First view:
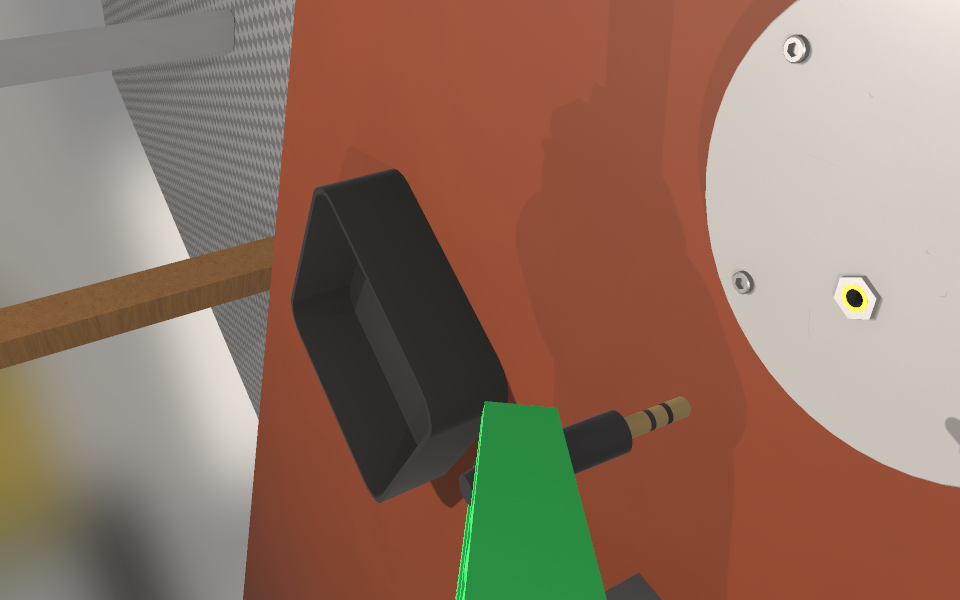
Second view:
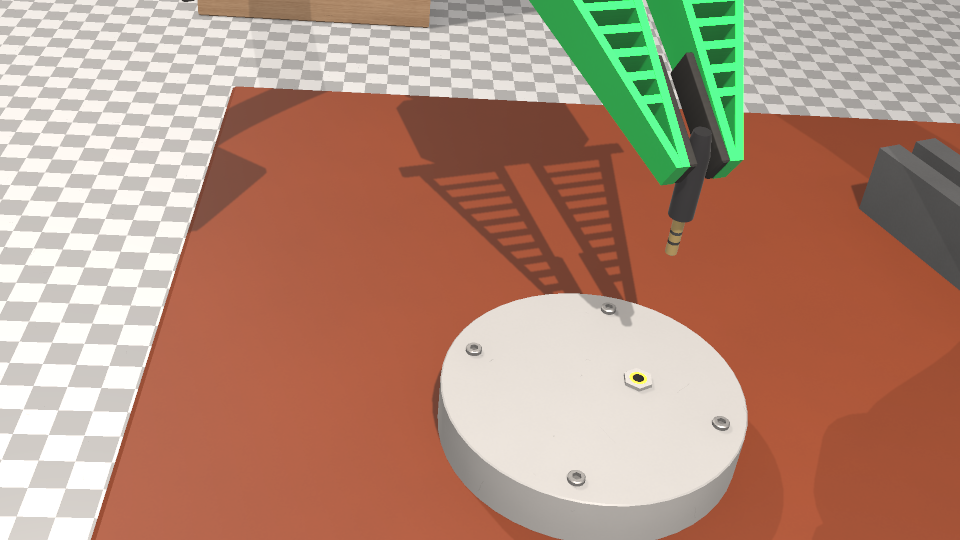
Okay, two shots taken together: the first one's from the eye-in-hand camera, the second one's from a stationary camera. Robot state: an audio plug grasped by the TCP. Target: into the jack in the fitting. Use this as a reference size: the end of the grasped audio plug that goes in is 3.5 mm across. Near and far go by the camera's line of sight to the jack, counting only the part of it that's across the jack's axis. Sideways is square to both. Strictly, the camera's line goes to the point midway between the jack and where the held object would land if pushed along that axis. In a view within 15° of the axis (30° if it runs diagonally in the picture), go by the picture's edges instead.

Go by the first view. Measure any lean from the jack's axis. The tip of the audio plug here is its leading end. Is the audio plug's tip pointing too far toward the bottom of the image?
Yes

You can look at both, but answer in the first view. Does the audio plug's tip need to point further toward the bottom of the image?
No

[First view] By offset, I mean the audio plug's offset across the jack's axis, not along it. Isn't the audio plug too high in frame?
No

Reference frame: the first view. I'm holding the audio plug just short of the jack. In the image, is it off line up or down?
down
